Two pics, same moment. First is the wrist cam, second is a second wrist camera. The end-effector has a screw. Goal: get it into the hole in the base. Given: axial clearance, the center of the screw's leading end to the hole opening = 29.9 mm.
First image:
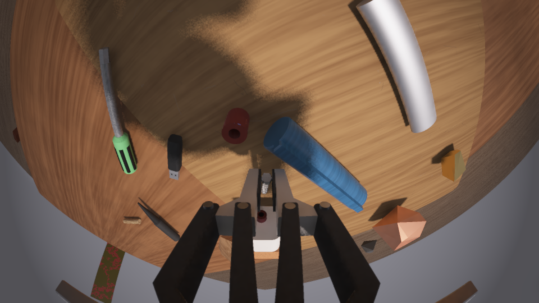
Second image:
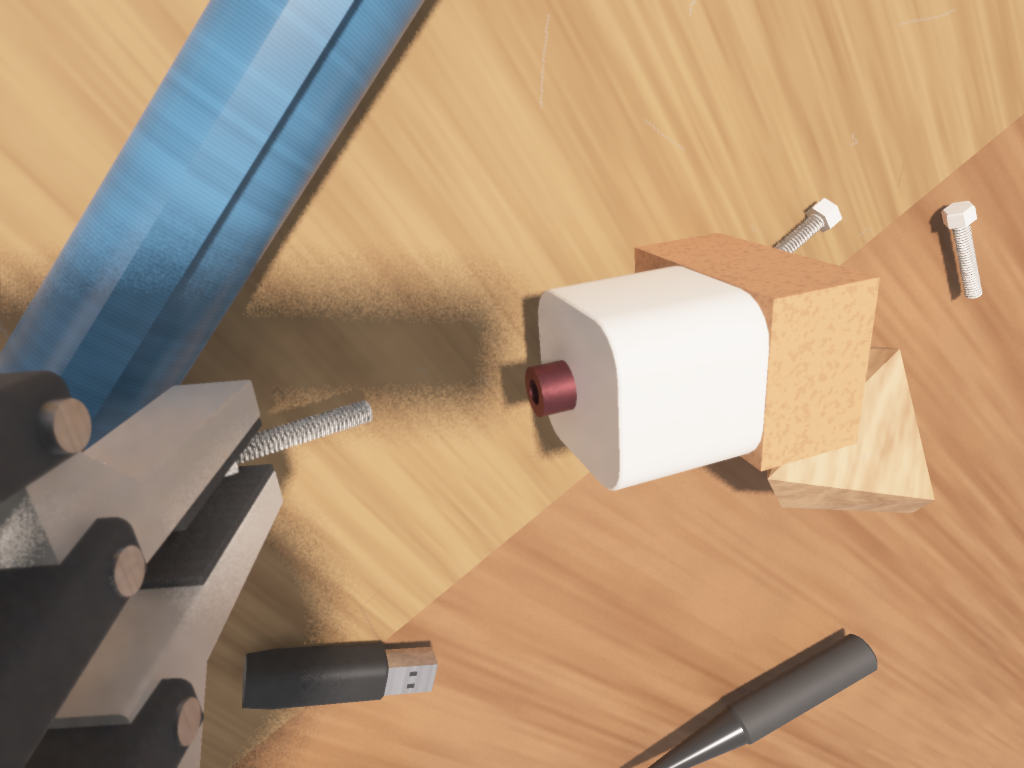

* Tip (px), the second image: (367, 410)
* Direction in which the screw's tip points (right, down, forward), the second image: [0.78, -0.26, 0.57]
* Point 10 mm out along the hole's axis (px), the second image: (482, 404)
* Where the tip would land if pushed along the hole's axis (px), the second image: (529, 375)
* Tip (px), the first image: (264, 191)
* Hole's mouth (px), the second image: (534, 392)
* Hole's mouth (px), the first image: (261, 214)
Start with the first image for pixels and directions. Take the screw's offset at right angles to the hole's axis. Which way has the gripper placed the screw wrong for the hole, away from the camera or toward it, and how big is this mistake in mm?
Away from the camera, 1.5 mm.
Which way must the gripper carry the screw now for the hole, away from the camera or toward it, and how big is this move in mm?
Toward the camera, 1.5 mm.
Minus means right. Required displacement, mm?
2.9 mm
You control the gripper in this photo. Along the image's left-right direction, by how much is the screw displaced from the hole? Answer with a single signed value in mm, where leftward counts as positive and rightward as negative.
-2.9 mm
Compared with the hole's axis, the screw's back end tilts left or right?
Right
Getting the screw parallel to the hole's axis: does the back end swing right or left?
Left
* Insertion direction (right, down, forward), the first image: [-0.01, 0.76, 0.65]
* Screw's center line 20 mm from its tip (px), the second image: (250, 447)
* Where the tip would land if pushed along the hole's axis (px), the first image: (264, 212)
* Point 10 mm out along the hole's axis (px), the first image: (260, 208)
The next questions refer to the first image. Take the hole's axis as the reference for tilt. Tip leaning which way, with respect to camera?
Away from the camera.
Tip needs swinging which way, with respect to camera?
Toward the camera.
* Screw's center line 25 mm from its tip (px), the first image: (266, 178)
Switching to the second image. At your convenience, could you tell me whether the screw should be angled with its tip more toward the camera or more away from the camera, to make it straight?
Toward
